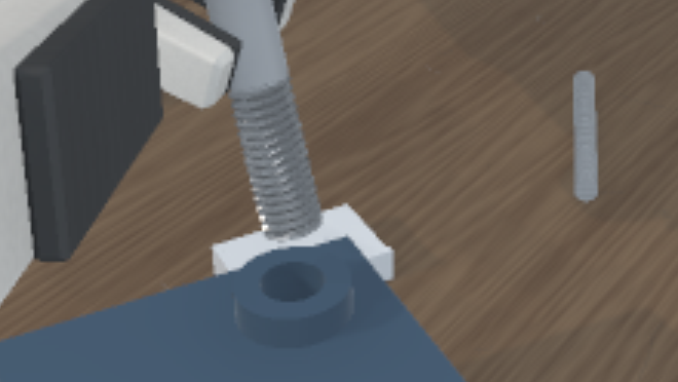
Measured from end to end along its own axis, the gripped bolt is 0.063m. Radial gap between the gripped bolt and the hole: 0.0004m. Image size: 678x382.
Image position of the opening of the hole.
(292, 281)
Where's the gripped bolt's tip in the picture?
(293, 227)
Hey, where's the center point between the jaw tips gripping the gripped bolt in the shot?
(257, 43)
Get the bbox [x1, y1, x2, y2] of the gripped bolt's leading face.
[263, 213, 323, 241]
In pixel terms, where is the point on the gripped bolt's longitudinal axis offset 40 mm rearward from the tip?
(246, 31)
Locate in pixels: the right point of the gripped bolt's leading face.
(323, 220)
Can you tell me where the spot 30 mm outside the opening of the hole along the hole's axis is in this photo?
(284, 151)
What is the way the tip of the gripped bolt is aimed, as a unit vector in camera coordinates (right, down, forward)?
[0.17, 0.93, 0.31]
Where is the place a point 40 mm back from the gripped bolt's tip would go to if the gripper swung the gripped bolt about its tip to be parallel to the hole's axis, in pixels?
(282, 41)
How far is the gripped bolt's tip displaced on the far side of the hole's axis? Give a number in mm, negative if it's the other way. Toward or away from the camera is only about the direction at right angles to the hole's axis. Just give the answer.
-1.4
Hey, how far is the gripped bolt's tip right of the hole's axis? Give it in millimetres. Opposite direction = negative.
+0.8
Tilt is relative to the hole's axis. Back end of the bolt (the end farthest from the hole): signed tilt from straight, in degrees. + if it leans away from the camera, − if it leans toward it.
10°
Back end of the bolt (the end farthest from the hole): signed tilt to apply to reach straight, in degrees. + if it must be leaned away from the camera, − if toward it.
-10°
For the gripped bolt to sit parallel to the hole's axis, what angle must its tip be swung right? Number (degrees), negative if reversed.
-9
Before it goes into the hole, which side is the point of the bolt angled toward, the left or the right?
It's angled toward the right.
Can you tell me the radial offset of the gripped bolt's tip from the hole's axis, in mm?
1.6 mm
